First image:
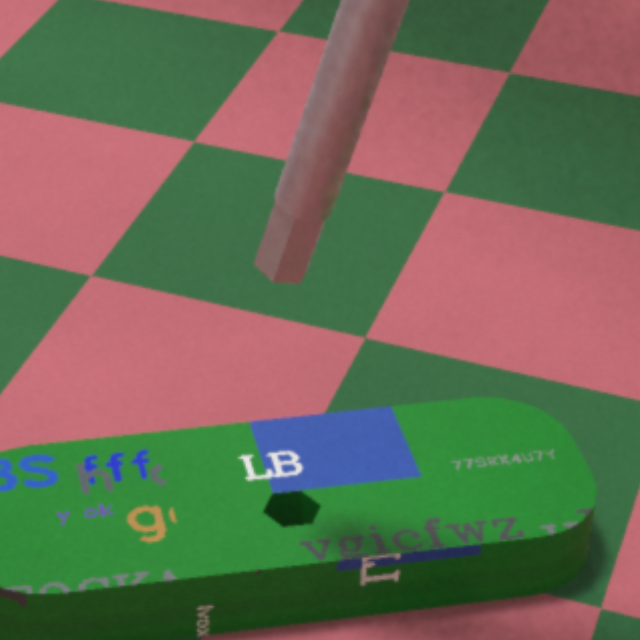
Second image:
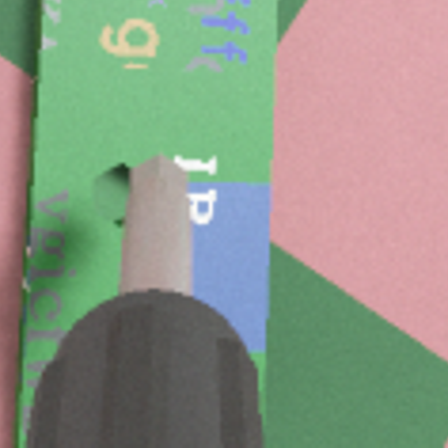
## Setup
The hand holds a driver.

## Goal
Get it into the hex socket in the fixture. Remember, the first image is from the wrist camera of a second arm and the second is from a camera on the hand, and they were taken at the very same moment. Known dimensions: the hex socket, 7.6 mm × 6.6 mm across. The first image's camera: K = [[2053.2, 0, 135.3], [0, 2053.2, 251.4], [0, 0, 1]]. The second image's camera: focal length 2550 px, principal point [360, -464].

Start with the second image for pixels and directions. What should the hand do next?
Tilt the driver's back end 7 deg right and 12 deg up in the image, pivoting on its tip. Move the driver 2.7 mm down in the image. Then push it straight in.
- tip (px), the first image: [280, 269]
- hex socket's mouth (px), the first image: [292, 508]
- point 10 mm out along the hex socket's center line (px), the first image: [294, 447]
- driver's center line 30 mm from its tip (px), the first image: [354, 58]
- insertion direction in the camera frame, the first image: [0.01, 0.83, 0.55]
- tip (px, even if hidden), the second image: [159, 184]
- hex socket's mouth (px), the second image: [120, 194]
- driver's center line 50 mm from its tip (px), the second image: [153, 333]
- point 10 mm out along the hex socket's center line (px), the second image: [129, 198]
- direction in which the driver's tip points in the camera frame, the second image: [-0.07, -0.01, 1.00]
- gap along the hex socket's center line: 37.0 mm
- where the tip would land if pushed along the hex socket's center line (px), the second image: [122, 171]
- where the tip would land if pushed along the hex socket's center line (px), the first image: [271, 510]
